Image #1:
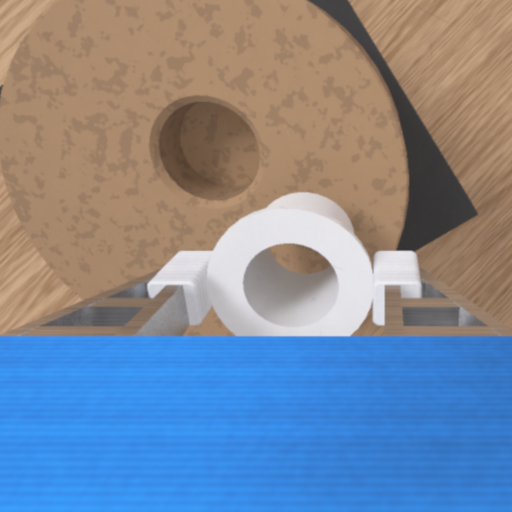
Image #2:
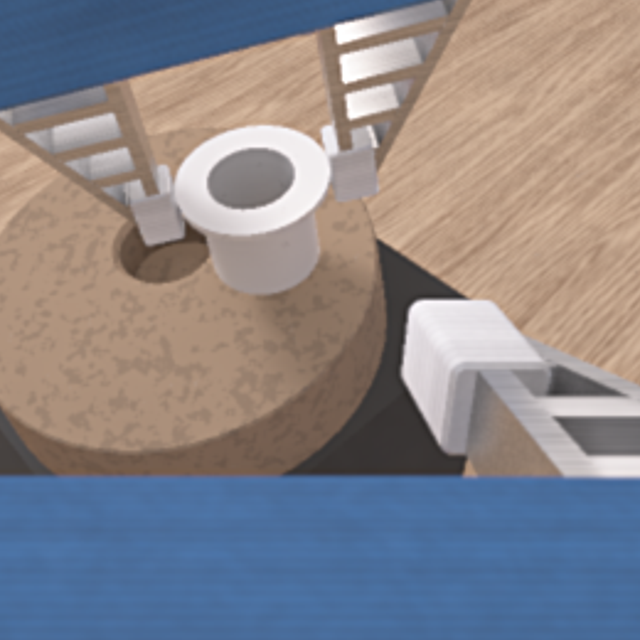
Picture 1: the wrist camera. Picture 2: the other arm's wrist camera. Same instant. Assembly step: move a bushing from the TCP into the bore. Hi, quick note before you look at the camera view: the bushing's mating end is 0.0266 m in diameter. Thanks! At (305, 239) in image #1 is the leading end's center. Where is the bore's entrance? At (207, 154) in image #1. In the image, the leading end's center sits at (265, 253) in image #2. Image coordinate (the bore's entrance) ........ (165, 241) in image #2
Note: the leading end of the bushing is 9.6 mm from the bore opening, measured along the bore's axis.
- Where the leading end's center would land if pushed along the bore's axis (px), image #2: (272, 277)
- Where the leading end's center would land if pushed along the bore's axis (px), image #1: (310, 226)
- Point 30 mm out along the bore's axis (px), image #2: (136, 163)
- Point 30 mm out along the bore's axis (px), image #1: (157, 185)

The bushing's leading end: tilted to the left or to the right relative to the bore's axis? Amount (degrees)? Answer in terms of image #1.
Left, 2°

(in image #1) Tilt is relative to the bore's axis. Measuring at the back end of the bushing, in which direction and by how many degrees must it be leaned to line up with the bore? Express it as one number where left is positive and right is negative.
+2°
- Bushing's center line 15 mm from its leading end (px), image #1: (298, 263)

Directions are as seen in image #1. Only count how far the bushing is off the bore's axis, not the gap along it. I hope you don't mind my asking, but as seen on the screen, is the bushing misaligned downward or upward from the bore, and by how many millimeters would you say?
Downward, 21.1 mm

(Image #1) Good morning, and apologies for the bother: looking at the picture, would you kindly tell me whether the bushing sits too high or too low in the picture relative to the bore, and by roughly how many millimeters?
Too low, by 21.1 mm
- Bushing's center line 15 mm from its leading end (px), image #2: (257, 211)

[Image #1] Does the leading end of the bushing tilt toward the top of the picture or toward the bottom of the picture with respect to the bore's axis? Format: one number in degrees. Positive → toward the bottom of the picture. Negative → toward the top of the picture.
0
